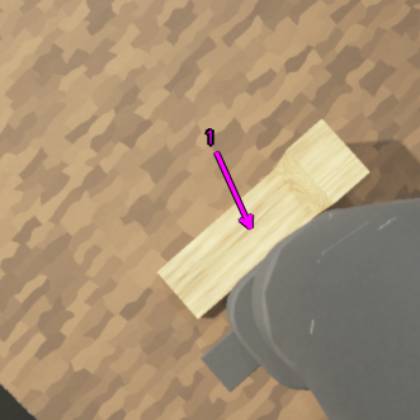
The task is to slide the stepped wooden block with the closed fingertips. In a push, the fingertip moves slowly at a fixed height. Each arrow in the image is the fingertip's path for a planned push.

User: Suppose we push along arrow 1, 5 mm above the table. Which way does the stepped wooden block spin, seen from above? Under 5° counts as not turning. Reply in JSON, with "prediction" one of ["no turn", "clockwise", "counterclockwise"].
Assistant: {"prediction": "counterclockwise"}
